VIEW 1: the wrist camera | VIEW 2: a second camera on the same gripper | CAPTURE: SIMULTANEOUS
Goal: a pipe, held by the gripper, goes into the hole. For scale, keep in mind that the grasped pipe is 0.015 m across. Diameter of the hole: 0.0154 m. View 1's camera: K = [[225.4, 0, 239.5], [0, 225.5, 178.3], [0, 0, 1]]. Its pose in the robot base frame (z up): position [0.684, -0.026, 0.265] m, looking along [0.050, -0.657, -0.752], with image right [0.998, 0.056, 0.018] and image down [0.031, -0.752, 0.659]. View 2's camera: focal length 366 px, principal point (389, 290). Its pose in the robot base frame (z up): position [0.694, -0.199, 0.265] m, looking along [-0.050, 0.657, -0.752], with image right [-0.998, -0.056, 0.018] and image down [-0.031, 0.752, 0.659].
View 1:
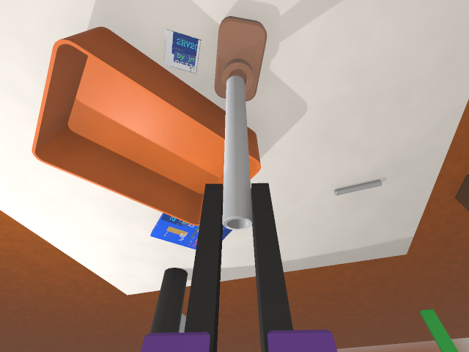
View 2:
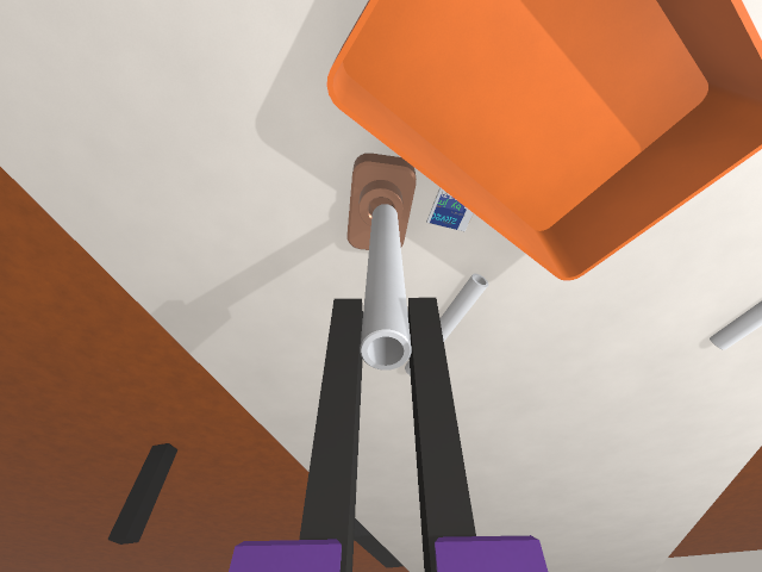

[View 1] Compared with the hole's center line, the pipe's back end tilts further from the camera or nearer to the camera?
further

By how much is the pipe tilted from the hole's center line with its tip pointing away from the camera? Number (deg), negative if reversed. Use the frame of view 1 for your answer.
-11.9

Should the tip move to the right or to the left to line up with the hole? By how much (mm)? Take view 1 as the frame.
right, 2.3 mm

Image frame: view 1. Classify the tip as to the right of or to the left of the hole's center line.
left

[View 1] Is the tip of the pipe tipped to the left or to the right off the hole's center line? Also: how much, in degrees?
0.0°

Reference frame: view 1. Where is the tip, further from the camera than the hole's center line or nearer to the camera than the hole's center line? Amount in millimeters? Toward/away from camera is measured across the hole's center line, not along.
further, 0.6 mm
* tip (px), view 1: (235, 84)
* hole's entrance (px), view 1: (238, 79)
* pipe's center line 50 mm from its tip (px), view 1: (236, 124)
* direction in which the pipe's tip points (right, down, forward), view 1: [-0.02, -0.80, 0.60]
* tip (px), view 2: (384, 216)
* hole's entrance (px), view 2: (381, 209)
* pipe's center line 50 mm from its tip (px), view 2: (385, 250)
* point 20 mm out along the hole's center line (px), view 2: (381, 227)
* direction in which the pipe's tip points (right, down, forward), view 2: [-0.01, -0.49, 0.87]
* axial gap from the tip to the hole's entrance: 9.5 mm
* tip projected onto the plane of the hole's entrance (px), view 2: (384, 208)
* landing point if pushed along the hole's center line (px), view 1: (235, 80)
